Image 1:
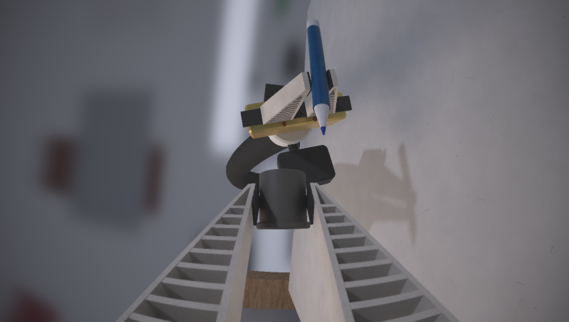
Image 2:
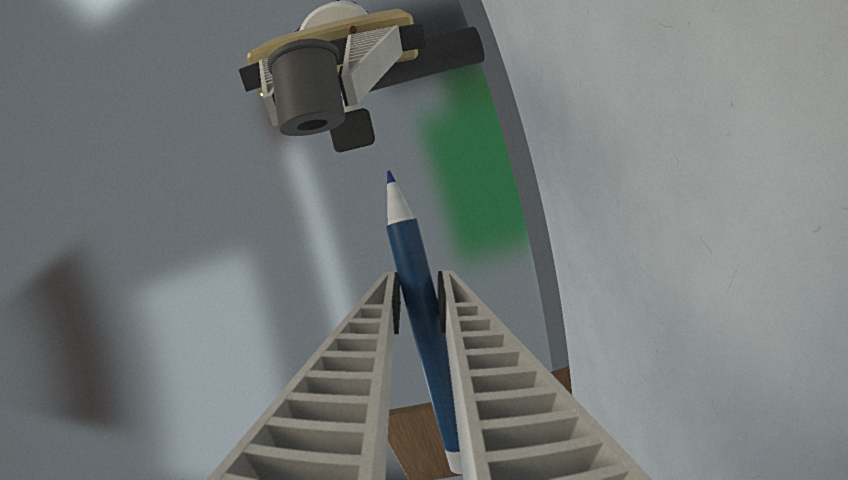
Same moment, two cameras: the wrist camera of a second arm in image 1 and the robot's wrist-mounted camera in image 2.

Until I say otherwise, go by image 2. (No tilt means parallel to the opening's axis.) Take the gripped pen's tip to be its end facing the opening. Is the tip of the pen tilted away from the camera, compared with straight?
Yes

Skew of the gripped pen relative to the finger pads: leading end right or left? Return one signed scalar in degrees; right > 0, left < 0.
-13
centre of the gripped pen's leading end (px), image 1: [323, 134]
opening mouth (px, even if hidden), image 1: [282, 174]
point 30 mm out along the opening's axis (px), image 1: [281, 123]
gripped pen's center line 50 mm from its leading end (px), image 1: [318, 72]
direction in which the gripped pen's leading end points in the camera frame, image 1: [-0.02, 0.91, -0.41]
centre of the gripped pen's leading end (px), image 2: [388, 170]
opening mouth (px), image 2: [312, 125]
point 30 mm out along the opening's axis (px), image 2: [327, 206]
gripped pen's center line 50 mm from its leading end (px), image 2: [424, 312]
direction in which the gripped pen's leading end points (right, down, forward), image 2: [-0.24, -0.97, 0.06]
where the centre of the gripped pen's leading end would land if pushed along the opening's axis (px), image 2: [376, 110]
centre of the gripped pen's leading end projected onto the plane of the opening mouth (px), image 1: [326, 173]
